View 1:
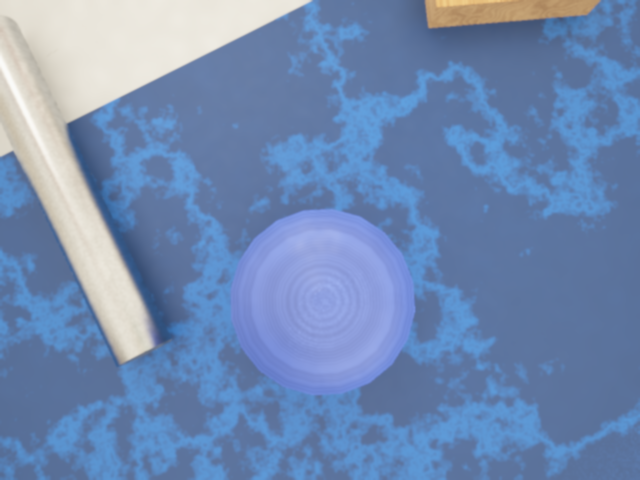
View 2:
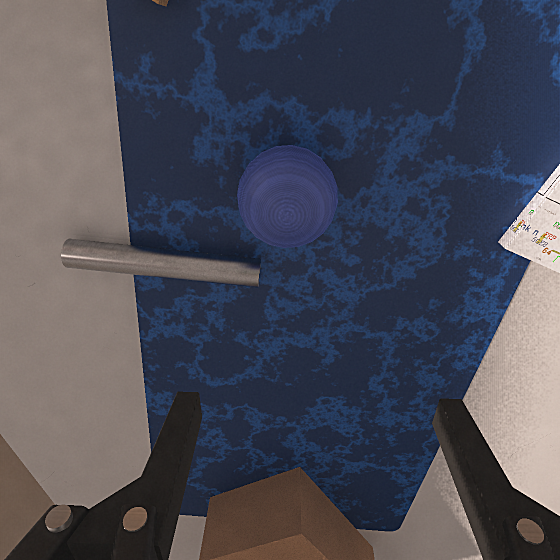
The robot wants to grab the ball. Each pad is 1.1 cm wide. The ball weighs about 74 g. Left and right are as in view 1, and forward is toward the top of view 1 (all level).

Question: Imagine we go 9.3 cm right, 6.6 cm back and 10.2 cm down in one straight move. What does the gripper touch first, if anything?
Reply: Nothing
